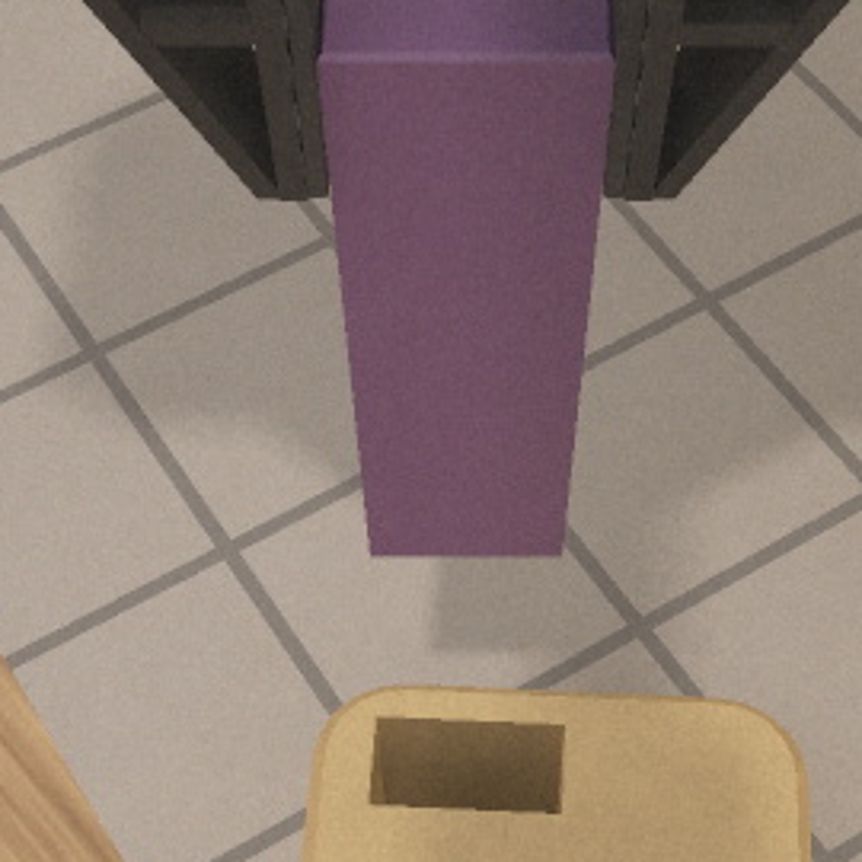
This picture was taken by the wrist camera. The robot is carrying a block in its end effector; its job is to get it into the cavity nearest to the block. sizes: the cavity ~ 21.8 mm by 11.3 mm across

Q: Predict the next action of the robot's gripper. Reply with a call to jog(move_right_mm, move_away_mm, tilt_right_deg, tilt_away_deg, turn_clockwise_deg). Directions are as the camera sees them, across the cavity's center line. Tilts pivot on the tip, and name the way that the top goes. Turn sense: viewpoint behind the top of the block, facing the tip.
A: jog(-0.2, -3.9, 0, 6, 3)
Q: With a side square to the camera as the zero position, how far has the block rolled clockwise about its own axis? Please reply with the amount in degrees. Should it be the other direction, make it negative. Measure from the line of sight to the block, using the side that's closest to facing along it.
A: 0
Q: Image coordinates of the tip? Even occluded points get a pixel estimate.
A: (466, 523)
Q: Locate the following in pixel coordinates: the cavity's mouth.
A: (467, 764)
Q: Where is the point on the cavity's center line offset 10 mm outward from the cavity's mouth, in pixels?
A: (467, 724)
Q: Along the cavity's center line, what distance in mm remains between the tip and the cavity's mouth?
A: 43.6 mm
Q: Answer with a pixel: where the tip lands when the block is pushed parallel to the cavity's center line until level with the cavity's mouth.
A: (468, 733)
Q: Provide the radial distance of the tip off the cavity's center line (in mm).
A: 3.9
